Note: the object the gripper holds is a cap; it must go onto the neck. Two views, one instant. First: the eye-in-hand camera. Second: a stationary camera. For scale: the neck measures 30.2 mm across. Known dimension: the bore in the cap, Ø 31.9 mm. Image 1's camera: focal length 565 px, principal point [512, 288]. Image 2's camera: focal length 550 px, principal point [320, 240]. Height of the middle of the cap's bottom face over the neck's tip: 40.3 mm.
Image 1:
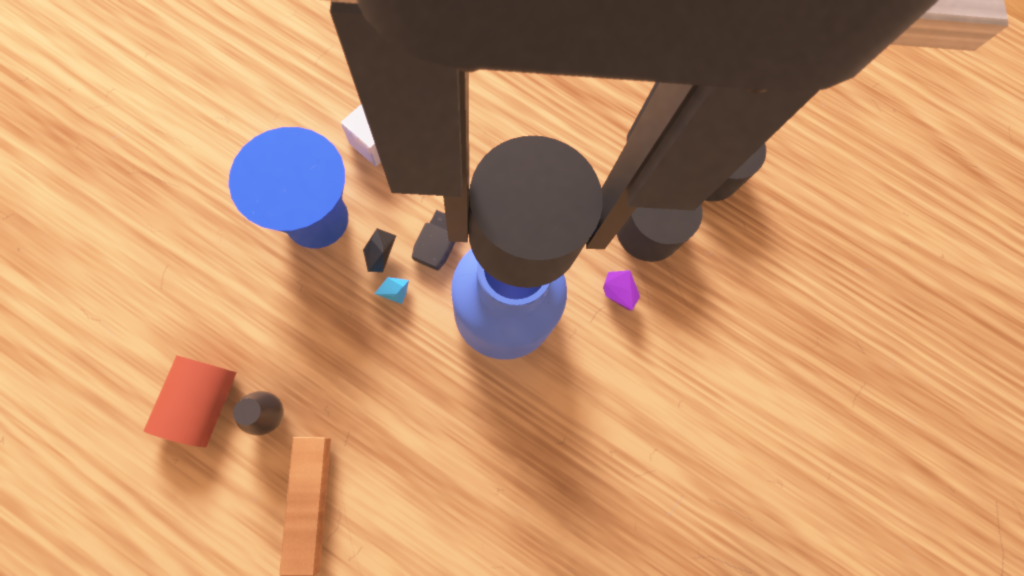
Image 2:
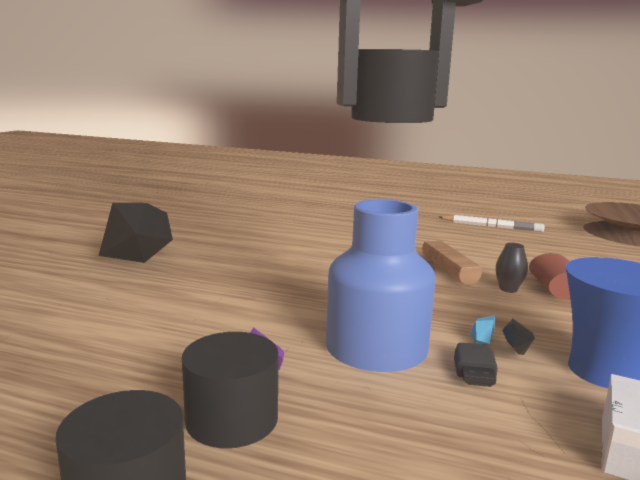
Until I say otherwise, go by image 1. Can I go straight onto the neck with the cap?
Yes. It's lined up and straight, so slide it straight on.
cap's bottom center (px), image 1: [525, 233]
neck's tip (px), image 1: [515, 268]
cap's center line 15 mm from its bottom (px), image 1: [530, 215]
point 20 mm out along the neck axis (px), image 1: [519, 252]
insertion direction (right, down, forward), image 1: [-0.07, 0.25, 0.96]
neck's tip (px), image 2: [386, 206]
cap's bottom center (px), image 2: [392, 119]
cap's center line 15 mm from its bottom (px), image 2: [393, 84]
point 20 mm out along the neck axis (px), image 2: [388, 164]
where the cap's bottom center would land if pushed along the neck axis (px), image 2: [386, 206]
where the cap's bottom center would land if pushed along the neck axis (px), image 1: [515, 268]

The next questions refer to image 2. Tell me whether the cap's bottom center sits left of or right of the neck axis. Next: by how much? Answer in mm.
0.0 mm

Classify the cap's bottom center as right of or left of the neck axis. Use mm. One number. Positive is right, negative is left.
0.0
